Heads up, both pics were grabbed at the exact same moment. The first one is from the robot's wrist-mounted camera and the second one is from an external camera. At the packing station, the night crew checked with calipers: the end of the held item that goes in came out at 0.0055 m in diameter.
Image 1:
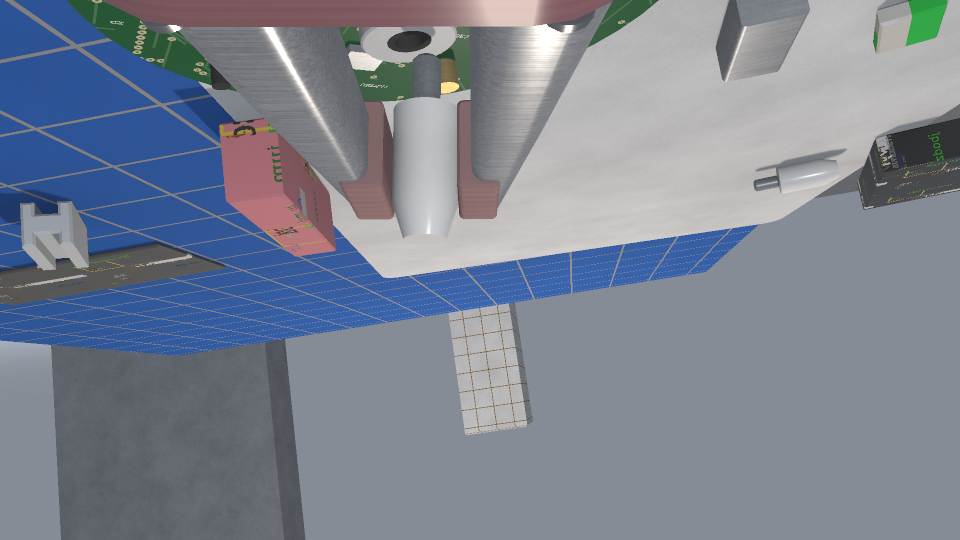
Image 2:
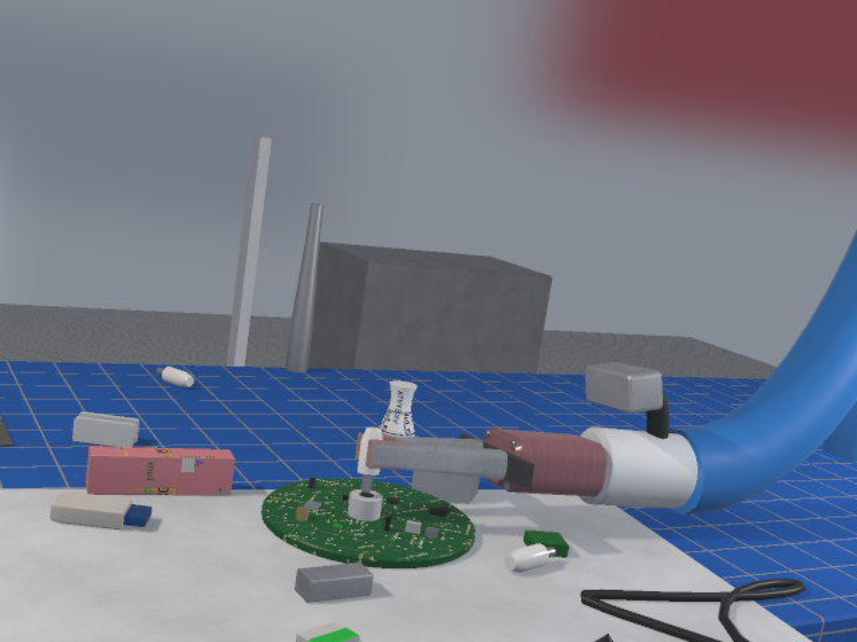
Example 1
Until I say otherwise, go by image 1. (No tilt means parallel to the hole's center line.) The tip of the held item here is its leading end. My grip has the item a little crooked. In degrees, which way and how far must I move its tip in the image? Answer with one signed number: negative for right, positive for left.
8°
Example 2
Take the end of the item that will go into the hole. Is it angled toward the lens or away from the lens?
Away from the lens
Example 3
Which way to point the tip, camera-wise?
Toward the camera.
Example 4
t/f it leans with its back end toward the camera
true
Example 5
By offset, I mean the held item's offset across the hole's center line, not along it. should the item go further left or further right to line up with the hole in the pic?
further left
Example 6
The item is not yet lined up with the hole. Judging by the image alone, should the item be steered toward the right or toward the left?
Toward the left
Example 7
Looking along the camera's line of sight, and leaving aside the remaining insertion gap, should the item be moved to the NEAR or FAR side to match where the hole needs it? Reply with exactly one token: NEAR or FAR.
NEAR
